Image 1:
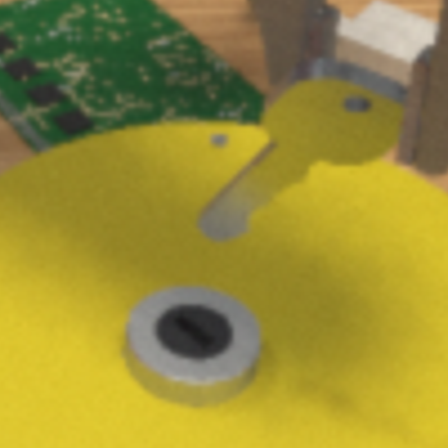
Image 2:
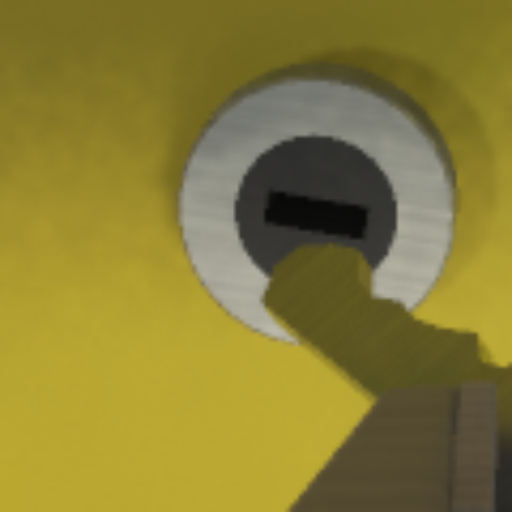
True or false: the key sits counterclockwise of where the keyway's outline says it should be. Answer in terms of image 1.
True.
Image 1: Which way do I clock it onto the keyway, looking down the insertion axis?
Clockwise
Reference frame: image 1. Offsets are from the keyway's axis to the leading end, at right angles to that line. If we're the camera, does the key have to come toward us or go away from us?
toward us
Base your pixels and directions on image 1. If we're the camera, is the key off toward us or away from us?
away from us
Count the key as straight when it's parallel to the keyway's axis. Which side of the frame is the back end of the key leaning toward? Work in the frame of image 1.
Right
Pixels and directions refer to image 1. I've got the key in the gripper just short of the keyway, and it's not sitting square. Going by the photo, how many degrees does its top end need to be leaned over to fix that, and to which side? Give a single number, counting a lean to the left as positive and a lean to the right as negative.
22°
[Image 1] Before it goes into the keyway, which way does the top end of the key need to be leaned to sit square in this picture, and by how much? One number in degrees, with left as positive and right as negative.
22°
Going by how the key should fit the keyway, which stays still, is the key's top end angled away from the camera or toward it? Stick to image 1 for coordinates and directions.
The top end is angled 20 degrees toward the camera.
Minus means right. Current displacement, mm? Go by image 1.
-1 mm
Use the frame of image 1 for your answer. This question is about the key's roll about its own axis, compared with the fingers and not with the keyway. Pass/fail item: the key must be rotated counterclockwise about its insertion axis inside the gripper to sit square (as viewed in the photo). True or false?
False
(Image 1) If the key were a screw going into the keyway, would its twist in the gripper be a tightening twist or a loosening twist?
It would be a loosening twist of 30 degrees.
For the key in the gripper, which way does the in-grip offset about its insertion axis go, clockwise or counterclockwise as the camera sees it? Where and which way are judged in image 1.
counterclockwise
